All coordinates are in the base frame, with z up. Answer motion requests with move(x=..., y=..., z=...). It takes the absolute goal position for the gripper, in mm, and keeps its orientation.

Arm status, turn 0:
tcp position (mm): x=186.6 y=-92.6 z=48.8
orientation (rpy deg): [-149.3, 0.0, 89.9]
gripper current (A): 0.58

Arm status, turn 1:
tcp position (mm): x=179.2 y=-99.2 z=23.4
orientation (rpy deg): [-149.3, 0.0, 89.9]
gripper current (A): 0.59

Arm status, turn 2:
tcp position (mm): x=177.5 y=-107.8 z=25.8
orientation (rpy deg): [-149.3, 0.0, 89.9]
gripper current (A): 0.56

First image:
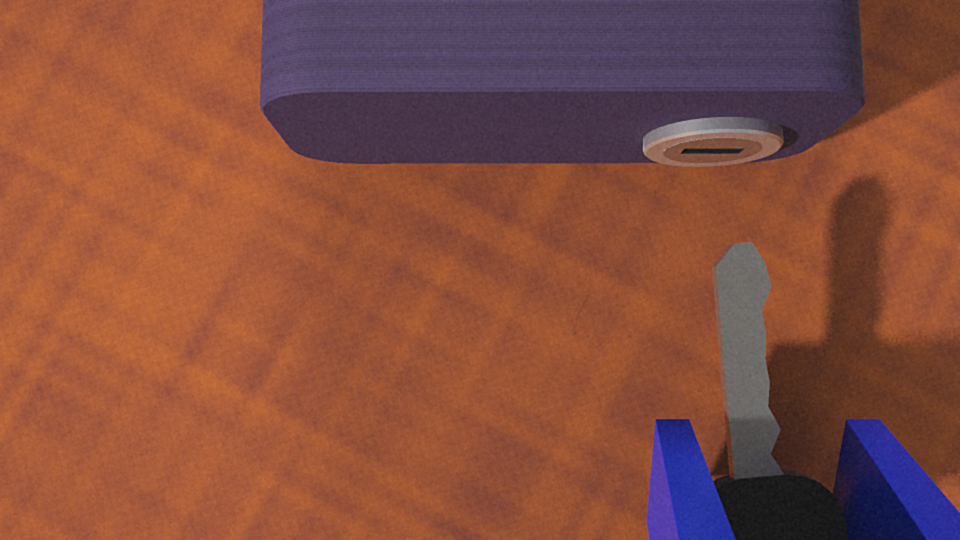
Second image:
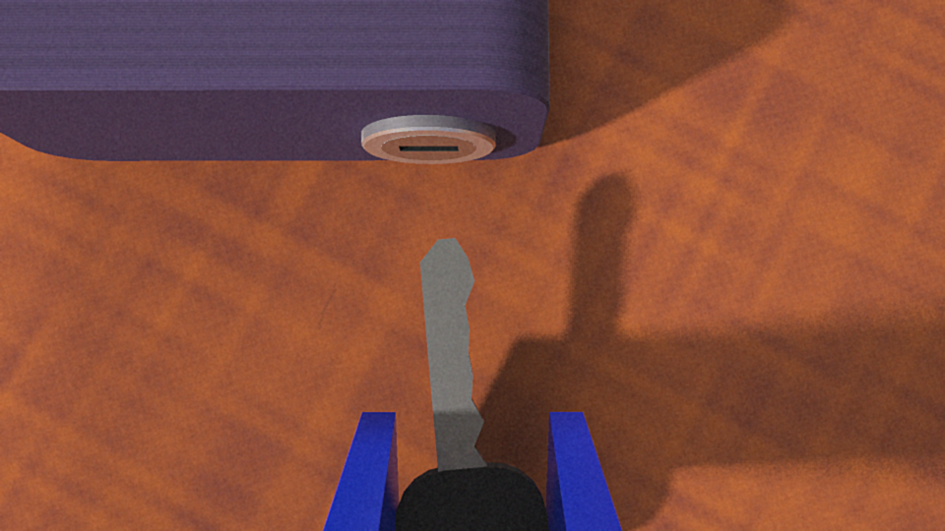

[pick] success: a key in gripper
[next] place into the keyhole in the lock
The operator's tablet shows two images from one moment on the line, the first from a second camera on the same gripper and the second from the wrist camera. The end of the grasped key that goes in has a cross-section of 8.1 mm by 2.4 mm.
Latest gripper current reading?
0.56 A
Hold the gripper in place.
move(x=177.5, y=-107.8, z=25.8)
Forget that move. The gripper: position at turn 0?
x=186.6 y=-92.6 z=48.8
